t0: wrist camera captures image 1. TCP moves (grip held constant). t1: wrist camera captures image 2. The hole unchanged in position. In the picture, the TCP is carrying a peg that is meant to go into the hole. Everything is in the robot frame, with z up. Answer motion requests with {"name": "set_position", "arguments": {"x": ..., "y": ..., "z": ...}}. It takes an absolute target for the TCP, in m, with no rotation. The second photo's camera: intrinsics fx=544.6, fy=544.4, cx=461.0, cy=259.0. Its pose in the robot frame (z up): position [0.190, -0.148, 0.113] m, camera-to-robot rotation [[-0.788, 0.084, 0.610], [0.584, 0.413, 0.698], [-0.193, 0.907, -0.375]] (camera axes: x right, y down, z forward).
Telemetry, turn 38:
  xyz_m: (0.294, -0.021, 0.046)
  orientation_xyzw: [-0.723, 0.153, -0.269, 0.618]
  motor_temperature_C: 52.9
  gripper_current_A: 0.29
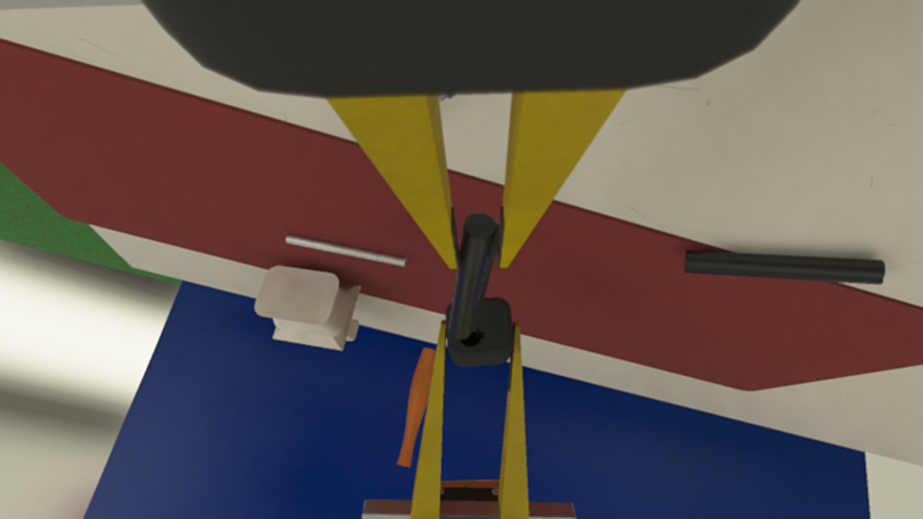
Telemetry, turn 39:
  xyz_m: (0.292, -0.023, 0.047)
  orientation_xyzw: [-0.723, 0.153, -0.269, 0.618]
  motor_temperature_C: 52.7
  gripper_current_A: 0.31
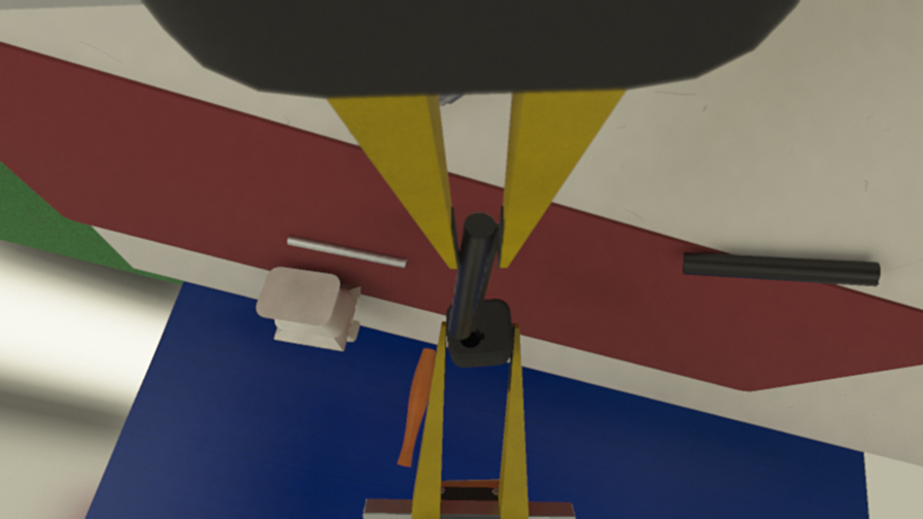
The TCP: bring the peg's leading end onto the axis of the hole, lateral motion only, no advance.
{"name": "set_position", "arguments": {"x": 0.289, "y": -0.021, "z": 0.045}}
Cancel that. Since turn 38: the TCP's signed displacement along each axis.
(-0.002, -0.002, 0.001)
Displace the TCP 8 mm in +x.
{"name": "set_position", "arguments": {"x": 0.300, "y": -0.023, "z": 0.047}}
